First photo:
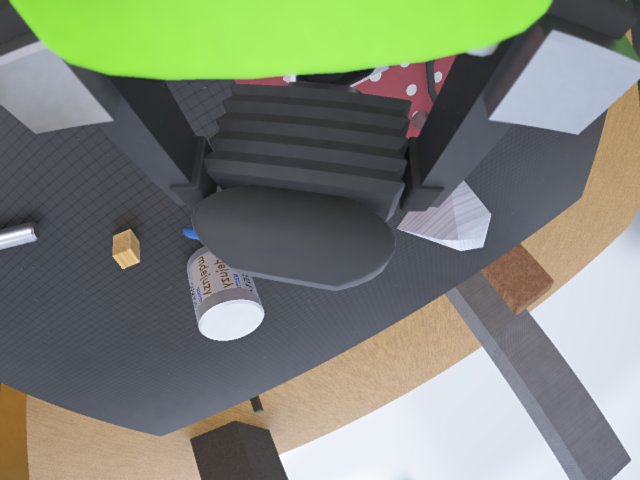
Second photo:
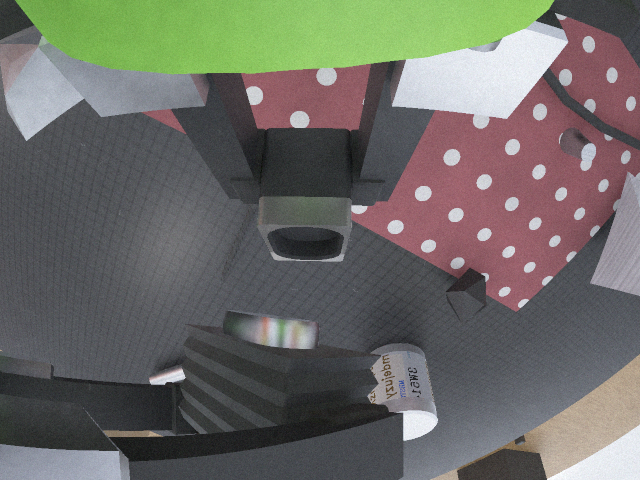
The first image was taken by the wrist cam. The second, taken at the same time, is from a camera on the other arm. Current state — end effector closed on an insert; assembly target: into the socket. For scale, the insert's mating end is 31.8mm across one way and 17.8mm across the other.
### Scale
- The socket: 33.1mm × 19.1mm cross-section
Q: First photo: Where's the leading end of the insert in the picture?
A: (322, 98)
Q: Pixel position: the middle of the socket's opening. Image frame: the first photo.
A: (334, 72)
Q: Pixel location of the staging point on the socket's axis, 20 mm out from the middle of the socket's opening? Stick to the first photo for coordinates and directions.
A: (332, 112)
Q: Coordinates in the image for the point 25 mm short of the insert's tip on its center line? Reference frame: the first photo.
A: (308, 161)
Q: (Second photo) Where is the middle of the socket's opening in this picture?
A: (306, 246)
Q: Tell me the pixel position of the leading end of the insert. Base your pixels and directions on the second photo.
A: (269, 316)
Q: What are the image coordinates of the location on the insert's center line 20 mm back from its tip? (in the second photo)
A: (262, 387)
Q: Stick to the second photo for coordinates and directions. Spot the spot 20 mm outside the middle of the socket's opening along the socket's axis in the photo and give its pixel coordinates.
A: (304, 314)
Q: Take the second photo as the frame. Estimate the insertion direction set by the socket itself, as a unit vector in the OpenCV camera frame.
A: [0.02, -0.96, 0.29]
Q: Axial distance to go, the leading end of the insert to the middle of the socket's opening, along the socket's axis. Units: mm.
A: 21.1 mm
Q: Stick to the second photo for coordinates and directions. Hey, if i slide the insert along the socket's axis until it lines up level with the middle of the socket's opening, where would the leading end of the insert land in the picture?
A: (273, 241)
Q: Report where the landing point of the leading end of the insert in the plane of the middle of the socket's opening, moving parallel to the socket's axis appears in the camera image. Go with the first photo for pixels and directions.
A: (325, 55)
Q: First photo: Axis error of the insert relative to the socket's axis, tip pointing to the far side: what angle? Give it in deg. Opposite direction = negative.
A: -1
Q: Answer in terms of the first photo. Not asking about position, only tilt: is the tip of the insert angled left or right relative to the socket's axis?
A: right
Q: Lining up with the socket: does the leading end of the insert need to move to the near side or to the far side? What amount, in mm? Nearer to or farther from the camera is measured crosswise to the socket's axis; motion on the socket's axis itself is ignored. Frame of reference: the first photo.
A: 9.7 mm to the far side
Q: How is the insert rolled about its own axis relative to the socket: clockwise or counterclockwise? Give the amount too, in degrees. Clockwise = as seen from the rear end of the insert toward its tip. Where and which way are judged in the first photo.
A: 42 degrees clockwise
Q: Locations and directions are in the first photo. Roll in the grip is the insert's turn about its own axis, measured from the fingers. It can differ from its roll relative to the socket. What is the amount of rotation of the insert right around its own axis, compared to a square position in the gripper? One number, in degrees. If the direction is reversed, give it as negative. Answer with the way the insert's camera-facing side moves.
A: -4
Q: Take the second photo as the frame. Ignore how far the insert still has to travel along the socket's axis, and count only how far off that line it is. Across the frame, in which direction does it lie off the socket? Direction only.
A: left
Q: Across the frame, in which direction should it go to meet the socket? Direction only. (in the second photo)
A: right
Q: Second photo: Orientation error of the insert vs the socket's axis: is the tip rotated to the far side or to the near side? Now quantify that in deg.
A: 6 degrees to the near side
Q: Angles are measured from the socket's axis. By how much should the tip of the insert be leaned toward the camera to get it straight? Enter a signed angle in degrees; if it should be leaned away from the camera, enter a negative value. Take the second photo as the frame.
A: -6°
